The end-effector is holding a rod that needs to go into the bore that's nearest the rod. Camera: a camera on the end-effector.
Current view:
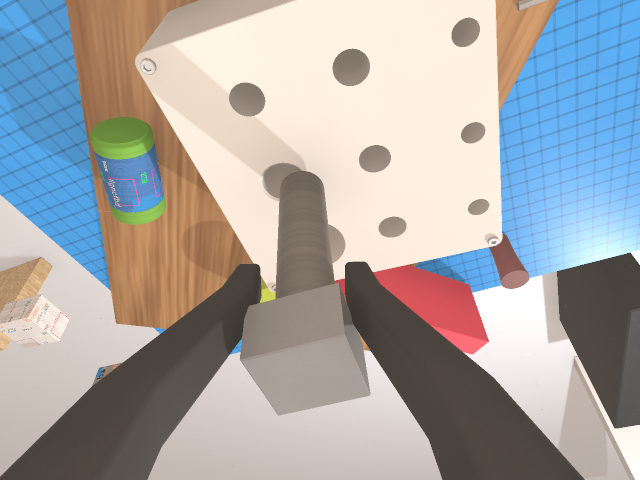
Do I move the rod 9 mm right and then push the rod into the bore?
Not yet. That move goes the wrong way. Swing the rod's rear end 6 degrees to the far side, pivoting on its tip. Move the rod 9 mm left. Then slide it straight in.
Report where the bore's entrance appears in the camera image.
(284, 183)
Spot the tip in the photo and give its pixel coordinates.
(302, 188)
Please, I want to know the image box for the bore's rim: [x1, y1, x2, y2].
[262, 164, 306, 200]
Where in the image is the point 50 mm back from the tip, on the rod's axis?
(304, 251)
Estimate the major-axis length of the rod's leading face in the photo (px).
37 px
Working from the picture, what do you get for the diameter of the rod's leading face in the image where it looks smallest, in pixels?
32 px
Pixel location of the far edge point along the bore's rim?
(283, 200)
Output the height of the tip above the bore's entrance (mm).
5 mm
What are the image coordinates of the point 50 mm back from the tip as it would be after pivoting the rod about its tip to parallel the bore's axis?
(301, 260)
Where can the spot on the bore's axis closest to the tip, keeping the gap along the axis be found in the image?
(283, 188)
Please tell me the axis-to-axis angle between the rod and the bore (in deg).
6 degrees
